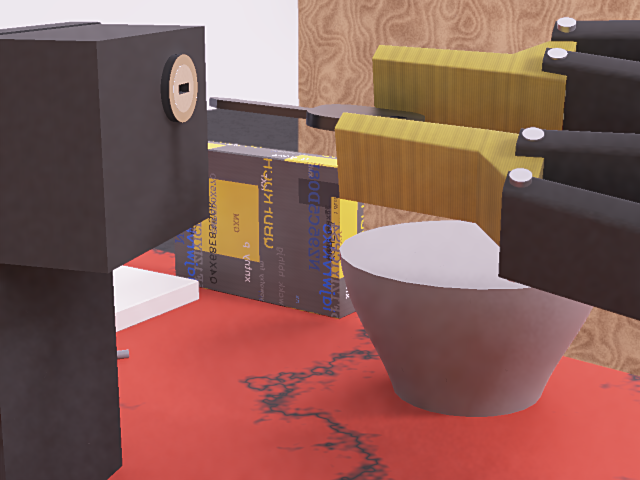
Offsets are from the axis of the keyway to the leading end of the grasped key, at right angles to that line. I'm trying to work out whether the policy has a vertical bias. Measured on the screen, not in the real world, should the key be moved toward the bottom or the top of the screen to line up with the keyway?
Top
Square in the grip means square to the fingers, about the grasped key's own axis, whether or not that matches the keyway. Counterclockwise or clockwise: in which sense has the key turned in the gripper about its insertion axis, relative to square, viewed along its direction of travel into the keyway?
Clockwise
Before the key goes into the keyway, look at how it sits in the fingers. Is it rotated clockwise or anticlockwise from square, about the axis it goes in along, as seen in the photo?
It's rotated clockwise from square.
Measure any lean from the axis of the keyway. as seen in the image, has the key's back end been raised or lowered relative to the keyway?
it's been lowered.
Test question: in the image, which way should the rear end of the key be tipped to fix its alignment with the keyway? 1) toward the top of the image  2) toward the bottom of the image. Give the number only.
1
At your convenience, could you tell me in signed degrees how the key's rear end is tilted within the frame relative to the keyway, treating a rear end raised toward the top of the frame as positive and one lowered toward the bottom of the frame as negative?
-4°
